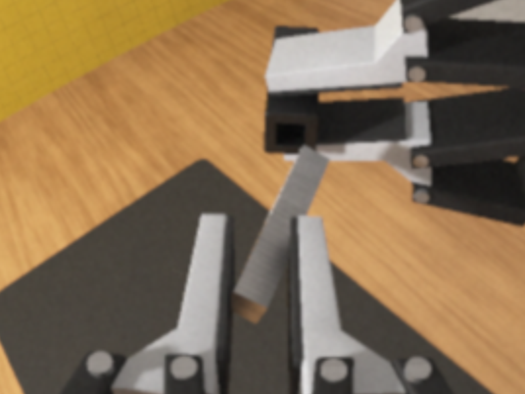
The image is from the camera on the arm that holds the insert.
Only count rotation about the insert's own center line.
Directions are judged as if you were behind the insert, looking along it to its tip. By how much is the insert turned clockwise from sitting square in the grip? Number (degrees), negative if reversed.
19
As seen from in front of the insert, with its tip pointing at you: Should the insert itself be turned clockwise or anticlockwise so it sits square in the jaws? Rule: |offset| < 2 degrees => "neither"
clockwise
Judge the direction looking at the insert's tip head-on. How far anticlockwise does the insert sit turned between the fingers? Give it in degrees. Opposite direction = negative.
19
